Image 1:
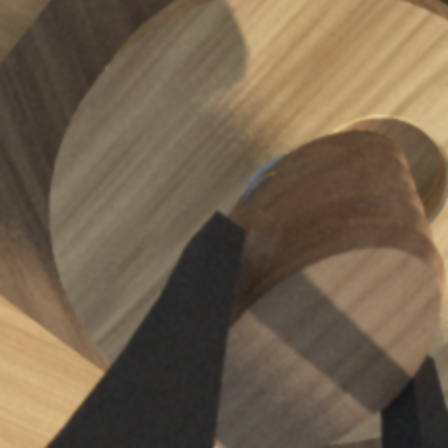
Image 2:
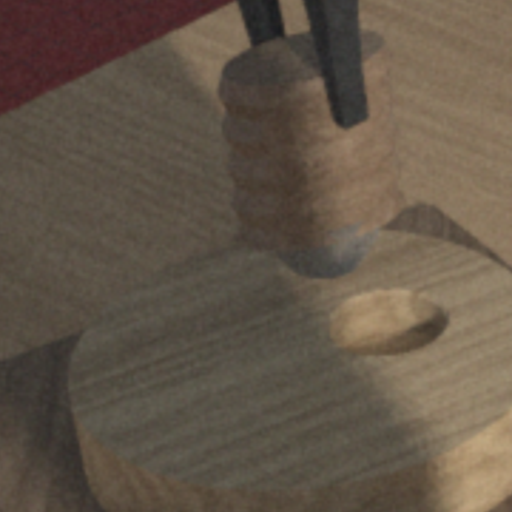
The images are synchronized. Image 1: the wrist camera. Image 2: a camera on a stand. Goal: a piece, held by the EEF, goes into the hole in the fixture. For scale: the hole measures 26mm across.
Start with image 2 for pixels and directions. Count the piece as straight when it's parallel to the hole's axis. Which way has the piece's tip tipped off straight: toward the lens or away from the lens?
Toward the lens, by 2°.
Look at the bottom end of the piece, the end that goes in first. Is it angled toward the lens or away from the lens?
toward
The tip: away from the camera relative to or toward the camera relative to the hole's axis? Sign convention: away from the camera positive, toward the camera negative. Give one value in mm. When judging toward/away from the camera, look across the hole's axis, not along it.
7.5
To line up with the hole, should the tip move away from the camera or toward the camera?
Toward
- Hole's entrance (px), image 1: (380, 182)
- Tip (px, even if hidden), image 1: (308, 202)
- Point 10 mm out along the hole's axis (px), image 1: (384, 205)
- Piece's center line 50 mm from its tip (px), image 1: (318, 360)
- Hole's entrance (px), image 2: (387, 322)
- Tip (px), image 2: (325, 260)
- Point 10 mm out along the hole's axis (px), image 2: (383, 284)
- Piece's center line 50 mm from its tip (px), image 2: (303, 56)
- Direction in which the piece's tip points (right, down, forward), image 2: [-0.02, 0.83, 0.56]
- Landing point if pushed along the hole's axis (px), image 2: (332, 310)
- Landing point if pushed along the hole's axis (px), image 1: (307, 171)
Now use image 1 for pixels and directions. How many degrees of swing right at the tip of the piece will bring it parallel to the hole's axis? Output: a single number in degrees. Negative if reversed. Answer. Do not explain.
1
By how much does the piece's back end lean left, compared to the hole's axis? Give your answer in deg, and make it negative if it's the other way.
-1
